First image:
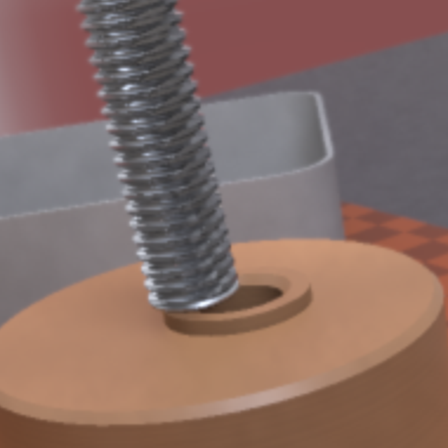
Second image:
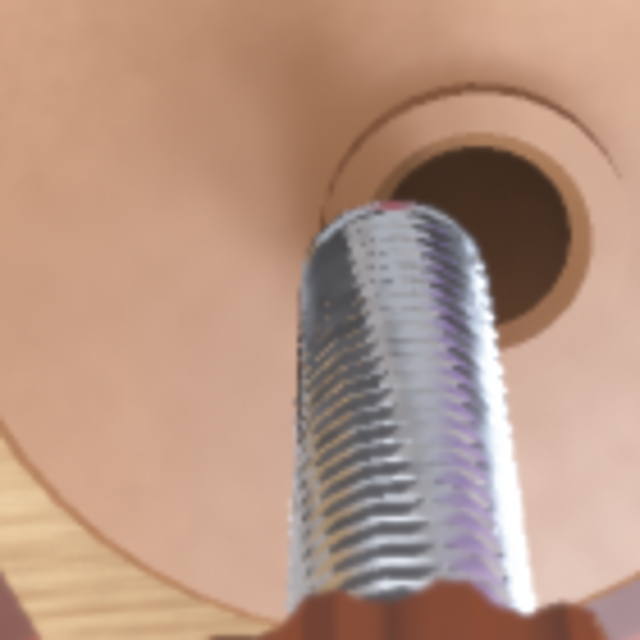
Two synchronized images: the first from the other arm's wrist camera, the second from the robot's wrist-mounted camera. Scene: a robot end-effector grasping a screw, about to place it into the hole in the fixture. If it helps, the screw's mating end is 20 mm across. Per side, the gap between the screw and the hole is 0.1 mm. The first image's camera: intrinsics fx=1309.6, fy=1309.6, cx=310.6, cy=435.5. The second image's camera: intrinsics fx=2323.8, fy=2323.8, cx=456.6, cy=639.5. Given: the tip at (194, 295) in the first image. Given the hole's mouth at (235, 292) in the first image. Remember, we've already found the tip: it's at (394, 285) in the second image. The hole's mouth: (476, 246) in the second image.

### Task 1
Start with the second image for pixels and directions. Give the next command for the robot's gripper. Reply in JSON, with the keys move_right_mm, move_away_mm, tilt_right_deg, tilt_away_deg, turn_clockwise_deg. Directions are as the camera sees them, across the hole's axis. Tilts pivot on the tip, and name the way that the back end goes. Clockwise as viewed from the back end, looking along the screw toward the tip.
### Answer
{"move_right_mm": 9.2, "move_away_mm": -1.7, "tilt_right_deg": 2, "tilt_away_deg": -2, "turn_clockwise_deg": 0}
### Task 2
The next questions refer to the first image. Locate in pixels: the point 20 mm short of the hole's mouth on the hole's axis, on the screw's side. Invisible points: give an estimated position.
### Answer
(219, 202)
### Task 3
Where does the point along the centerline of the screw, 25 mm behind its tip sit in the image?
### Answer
(169, 182)
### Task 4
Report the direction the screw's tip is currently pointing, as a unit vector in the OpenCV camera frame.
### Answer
[0.17, 0.87, 0.47]
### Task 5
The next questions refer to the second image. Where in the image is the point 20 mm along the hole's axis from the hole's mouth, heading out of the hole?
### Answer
(493, 318)
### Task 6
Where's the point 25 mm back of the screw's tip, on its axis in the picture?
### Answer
(399, 392)
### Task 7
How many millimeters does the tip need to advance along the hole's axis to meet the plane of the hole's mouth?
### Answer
2.1 mm
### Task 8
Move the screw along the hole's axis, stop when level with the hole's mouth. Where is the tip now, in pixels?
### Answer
(393, 277)
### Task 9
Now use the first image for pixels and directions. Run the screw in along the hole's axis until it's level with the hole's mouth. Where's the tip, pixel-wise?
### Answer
(196, 305)
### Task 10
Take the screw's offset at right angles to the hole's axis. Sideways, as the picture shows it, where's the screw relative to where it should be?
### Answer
Too far left
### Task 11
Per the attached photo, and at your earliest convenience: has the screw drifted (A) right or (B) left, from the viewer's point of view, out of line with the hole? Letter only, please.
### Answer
B
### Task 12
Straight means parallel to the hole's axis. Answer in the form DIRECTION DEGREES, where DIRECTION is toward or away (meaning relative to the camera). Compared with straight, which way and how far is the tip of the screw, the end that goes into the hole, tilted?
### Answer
away 2
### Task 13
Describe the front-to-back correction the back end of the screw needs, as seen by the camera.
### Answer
Leaning away from the camera
